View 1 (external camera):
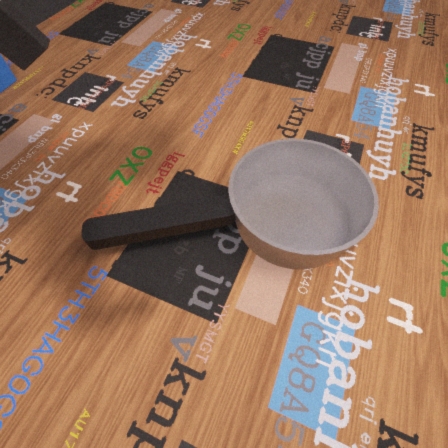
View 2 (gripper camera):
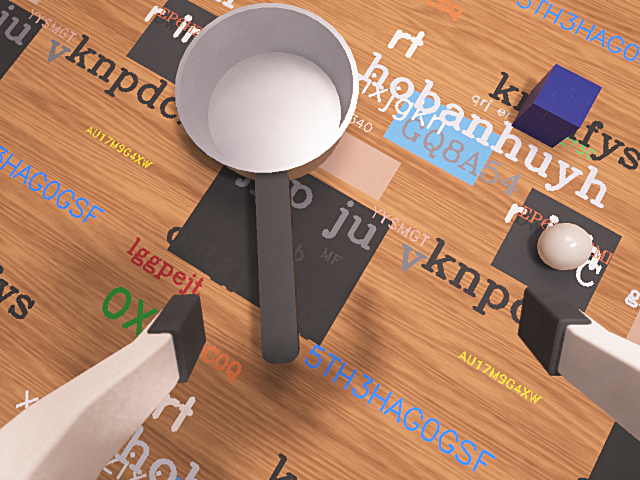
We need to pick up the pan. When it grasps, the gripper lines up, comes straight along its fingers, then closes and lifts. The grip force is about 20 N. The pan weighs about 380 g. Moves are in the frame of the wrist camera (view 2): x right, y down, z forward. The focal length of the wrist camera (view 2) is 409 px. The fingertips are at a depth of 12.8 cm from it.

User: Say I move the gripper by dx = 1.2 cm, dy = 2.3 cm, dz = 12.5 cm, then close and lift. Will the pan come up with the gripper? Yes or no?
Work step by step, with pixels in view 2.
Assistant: Open fingertips: (279, 317) and (439, 314)
Their height above the table: 3.5 cm
Way in: a finger hits the pan at (276, 337).
Answer: No
